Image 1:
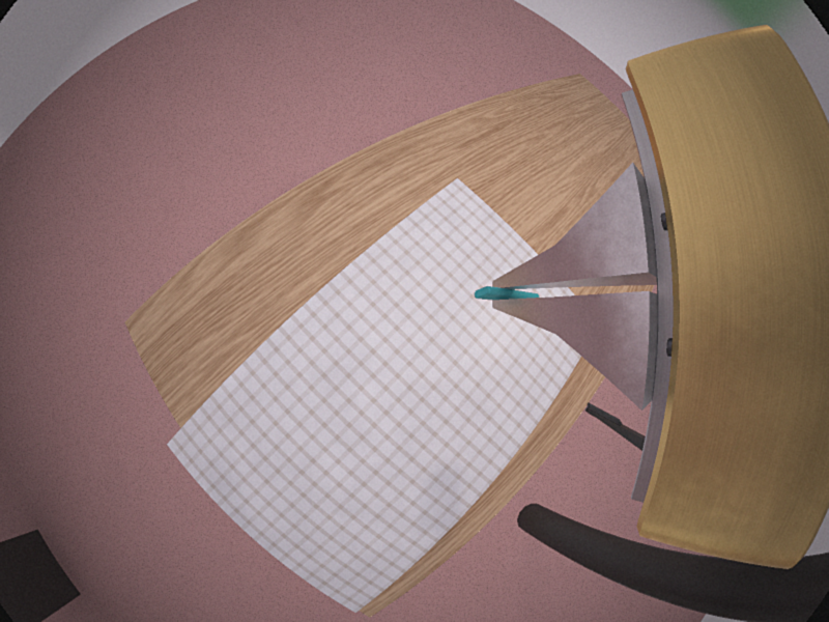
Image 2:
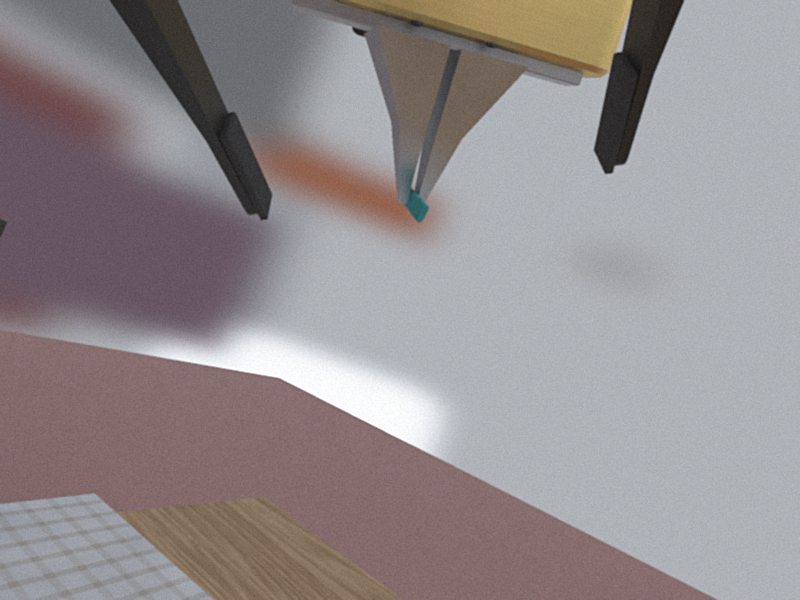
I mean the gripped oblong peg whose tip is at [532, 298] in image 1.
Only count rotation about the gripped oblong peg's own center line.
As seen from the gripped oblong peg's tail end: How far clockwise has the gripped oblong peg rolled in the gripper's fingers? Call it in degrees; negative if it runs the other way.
-15
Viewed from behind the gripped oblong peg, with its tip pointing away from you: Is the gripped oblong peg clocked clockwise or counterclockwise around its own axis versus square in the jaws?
counterclockwise
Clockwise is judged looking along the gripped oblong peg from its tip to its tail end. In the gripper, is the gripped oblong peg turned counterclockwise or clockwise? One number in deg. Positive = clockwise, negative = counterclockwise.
+15
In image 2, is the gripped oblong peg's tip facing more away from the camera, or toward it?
toward
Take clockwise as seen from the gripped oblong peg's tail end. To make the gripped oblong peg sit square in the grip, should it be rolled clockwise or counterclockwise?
clockwise
